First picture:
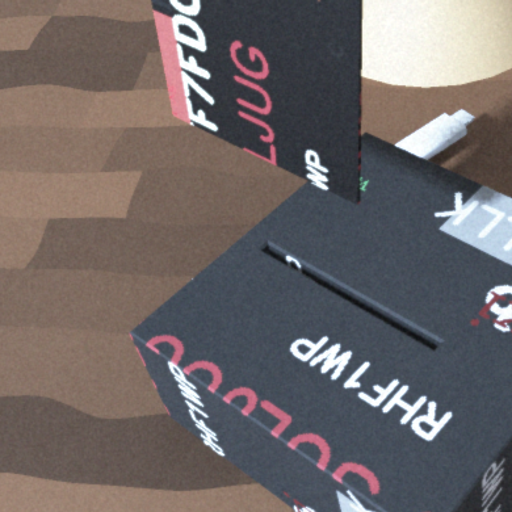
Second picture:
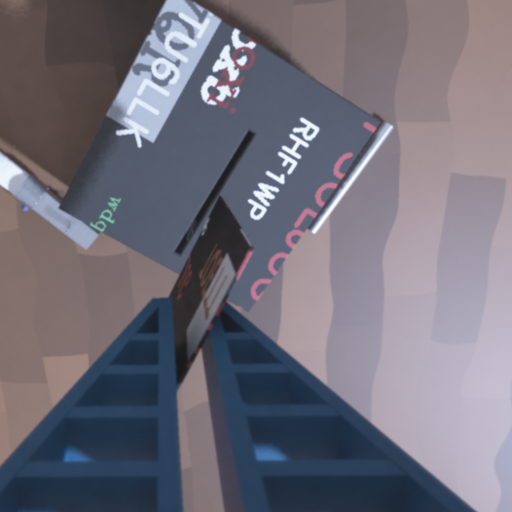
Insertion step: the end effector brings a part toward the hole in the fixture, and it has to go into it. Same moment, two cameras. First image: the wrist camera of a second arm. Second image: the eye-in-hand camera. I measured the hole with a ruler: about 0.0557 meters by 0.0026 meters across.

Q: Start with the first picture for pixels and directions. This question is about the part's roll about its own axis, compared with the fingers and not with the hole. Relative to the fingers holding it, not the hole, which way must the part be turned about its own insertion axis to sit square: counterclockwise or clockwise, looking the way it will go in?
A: Counterclockwise
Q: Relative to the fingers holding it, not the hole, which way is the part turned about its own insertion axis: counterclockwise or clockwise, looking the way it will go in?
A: Clockwise
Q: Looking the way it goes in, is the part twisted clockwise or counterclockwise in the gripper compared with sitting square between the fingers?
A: It's twisted clockwise in the gripper.
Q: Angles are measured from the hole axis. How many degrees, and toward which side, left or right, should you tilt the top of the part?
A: 6 degrees, left
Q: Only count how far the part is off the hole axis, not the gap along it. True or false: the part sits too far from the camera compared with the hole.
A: True
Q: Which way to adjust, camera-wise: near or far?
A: Near.
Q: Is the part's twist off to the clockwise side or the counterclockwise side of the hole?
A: counterclockwise
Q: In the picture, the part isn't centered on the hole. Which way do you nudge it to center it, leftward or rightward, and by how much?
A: Rightward, 13.2 mm
